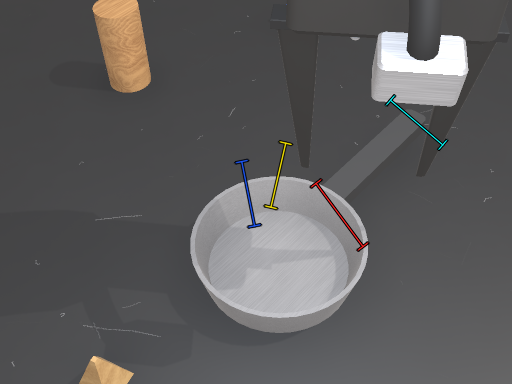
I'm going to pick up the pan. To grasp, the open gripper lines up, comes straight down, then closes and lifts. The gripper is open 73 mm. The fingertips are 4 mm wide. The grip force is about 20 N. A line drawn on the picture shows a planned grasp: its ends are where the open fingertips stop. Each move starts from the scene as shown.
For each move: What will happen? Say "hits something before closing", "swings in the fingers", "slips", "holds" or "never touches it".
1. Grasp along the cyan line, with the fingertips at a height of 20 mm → slips
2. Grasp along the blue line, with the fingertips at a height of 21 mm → swings in the fingers
